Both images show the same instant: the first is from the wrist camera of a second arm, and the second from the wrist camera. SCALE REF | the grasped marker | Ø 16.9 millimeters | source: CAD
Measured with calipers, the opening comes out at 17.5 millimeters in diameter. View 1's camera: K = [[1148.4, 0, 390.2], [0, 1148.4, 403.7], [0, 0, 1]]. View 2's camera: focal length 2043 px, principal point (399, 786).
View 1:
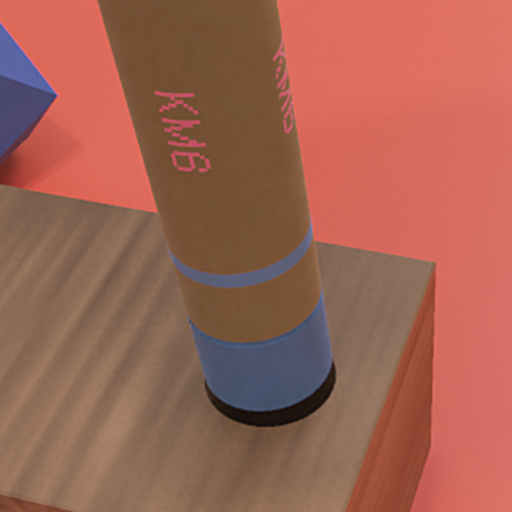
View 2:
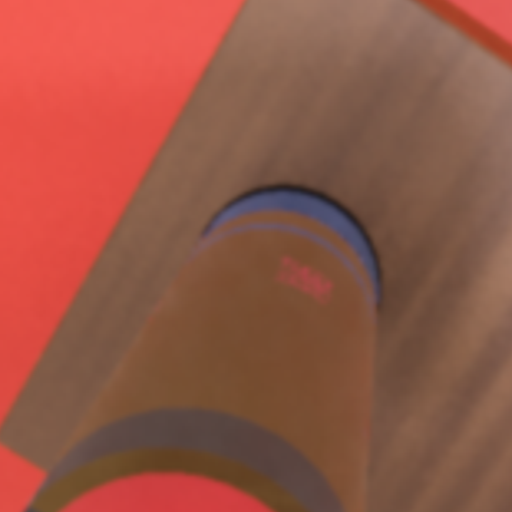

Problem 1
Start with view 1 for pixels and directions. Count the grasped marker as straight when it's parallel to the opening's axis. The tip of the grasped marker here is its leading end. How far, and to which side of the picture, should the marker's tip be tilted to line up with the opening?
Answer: 3° to the left
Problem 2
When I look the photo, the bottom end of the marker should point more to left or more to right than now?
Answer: left
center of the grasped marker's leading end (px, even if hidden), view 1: (269, 366)
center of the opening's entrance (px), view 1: (270, 376)
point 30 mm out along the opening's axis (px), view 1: (247, 198)
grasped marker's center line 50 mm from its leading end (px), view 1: (194, 25)
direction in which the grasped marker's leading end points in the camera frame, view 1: [0.07, 0.64, 0.76]
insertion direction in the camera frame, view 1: [0.01, 0.65, 0.76]
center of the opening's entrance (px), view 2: (286, 283)
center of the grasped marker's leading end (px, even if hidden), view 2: (284, 287)
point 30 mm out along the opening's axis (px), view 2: (243, 341)
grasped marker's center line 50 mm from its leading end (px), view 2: (245, 406)
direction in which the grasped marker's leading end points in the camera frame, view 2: [0.00, -0.38, 0.92]
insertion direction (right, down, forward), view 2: [0.06, -0.38, 0.92]
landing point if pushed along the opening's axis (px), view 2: (286, 284)
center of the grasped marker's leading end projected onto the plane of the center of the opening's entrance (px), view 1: (270, 376)
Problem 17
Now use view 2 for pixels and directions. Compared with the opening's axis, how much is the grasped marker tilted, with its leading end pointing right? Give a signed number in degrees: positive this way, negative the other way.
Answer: -3
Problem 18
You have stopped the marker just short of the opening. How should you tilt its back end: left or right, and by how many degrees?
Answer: Left, 3°
